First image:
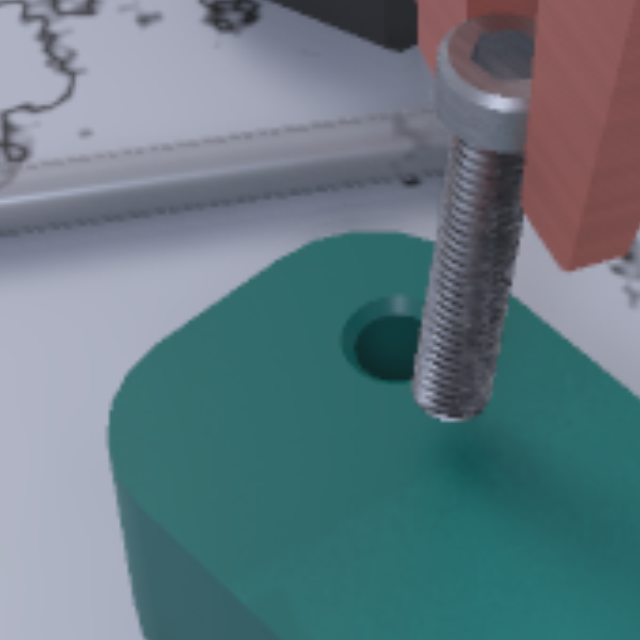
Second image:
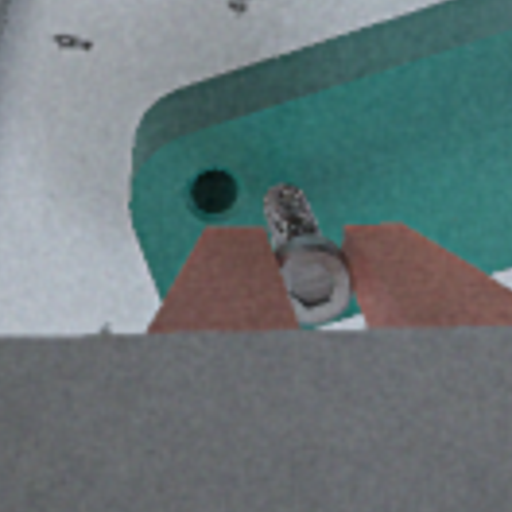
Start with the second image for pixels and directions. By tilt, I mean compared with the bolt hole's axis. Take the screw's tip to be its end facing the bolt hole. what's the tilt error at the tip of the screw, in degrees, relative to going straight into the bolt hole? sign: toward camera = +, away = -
-7.0°

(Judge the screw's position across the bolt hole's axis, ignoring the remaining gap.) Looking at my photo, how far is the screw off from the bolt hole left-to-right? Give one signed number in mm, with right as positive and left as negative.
+9.3 mm
